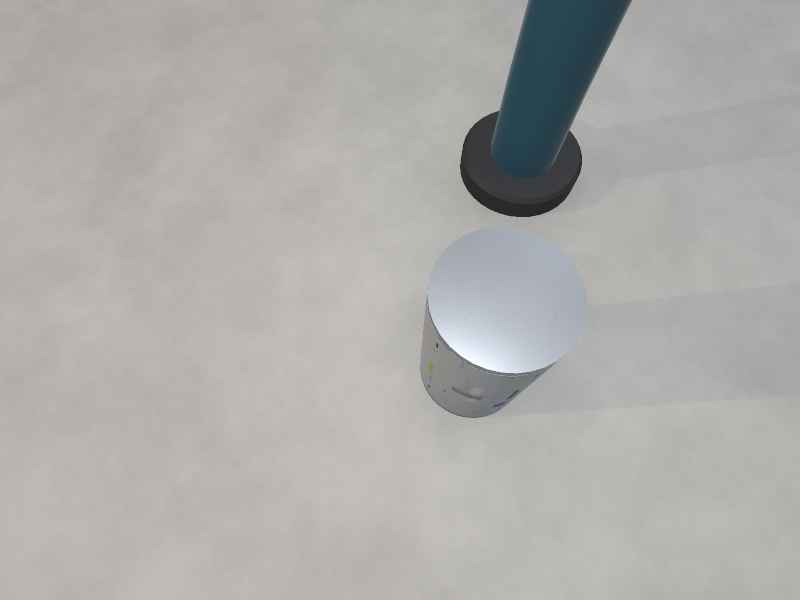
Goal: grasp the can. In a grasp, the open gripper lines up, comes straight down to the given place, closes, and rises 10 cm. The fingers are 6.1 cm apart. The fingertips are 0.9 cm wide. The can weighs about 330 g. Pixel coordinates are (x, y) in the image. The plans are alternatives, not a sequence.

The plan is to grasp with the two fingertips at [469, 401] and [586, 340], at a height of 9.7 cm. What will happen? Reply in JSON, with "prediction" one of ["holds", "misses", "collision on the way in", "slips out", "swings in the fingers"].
{"prediction": "slips out"}

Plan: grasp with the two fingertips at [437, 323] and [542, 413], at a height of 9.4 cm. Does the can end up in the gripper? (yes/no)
no
